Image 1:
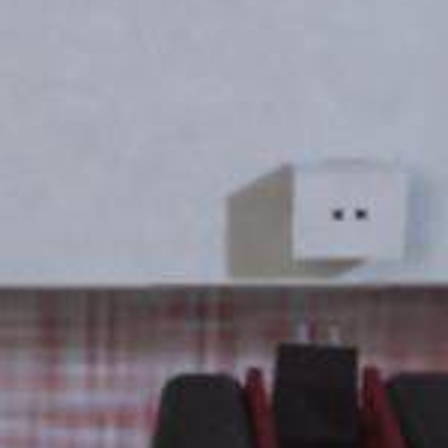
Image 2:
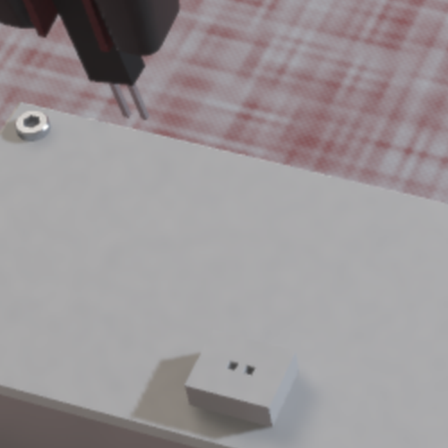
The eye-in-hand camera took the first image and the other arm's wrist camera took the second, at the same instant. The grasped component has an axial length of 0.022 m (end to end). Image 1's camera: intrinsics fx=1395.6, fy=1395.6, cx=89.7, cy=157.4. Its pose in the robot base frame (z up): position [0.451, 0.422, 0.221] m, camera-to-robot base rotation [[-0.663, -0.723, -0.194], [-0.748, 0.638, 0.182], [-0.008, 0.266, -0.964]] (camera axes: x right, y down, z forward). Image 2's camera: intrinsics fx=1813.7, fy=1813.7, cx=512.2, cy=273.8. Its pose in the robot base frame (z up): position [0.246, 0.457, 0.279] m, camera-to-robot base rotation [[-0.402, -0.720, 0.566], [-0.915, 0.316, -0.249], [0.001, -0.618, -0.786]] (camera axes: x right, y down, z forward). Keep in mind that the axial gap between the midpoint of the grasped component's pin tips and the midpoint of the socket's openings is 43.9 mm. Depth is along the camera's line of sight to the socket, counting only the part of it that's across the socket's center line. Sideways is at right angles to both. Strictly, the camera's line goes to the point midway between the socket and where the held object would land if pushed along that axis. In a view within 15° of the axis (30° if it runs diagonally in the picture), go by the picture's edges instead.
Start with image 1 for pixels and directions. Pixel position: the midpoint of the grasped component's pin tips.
(318, 329)
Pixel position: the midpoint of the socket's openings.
(349, 215)
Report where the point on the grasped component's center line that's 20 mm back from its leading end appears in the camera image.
(312, 441)
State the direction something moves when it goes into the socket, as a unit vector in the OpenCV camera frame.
[0.01, -0.27, 0.96]
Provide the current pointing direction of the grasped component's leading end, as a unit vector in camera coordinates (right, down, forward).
[0.18, -0.26, 0.95]
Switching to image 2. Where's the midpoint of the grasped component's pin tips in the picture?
(136, 116)
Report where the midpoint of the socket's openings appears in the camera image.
(240, 367)
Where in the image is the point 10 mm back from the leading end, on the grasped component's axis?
(110, 57)
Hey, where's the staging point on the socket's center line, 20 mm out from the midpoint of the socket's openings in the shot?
(222, 280)
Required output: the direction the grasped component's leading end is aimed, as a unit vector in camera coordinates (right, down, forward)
[0.16, 0.65, 0.74]
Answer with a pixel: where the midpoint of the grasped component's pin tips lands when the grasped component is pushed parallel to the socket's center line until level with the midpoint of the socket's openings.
(186, 326)
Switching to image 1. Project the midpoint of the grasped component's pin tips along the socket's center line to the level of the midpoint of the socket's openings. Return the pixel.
(260, 179)
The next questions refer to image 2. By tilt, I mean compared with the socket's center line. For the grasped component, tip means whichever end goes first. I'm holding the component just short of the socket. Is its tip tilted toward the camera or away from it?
Toward the camera.
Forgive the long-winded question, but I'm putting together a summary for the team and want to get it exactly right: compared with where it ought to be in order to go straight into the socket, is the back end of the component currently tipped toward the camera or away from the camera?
Away
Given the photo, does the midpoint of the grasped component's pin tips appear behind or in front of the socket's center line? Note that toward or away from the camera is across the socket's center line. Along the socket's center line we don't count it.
behind
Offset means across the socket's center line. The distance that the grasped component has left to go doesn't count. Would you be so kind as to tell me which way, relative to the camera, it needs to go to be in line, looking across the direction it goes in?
Toward the camera
